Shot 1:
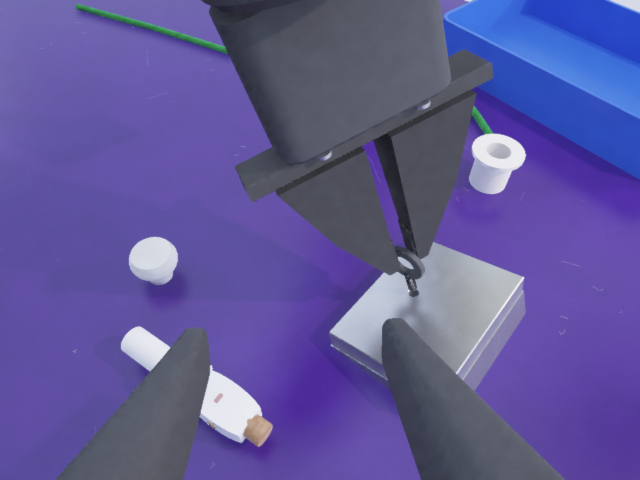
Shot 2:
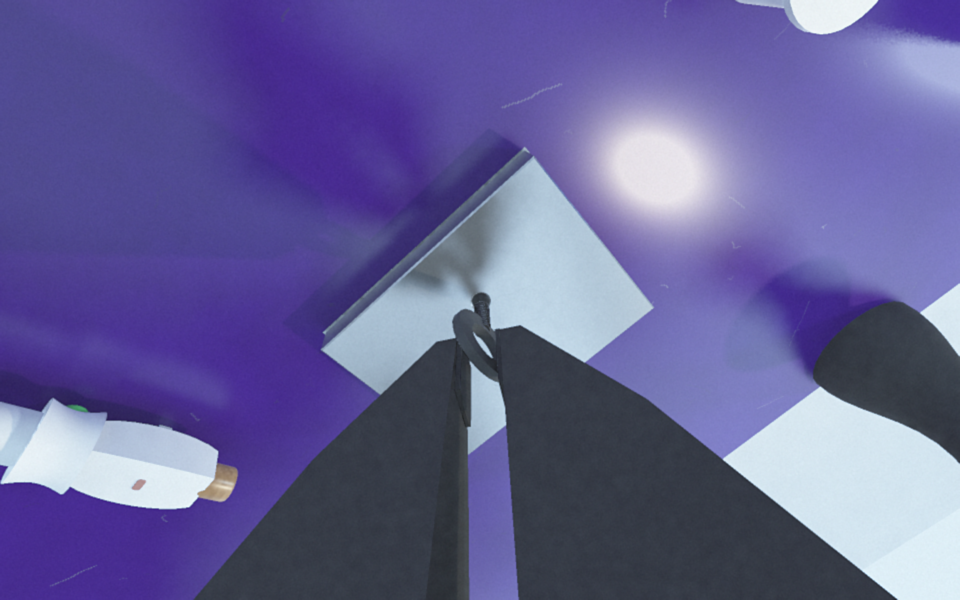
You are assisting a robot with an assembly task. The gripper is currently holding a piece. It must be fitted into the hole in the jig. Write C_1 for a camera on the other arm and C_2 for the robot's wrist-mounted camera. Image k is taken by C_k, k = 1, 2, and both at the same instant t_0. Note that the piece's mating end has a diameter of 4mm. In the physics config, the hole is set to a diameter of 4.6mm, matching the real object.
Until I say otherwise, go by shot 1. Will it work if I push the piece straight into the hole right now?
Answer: Not yet. Swing the piece's tail end 8° right and 3° away from the camera, pivoting on its tip. Then guide it straight in.
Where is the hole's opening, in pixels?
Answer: (413, 292)
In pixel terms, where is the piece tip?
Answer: (412, 288)
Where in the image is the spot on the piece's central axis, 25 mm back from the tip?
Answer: (401, 251)
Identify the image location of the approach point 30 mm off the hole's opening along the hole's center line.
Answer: (409, 244)
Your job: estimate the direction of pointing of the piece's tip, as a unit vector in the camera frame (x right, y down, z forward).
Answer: [0.31, 0.67, 0.67]
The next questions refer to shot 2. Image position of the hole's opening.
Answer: (480, 301)
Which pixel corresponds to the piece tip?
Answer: (481, 307)
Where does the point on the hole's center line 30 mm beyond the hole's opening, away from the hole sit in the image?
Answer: (503, 365)
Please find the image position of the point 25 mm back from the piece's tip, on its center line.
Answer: (483, 364)
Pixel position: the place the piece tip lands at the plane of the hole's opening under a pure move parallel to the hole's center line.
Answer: (479, 302)
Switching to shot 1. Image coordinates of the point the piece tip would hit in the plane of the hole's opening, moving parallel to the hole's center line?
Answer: (413, 292)
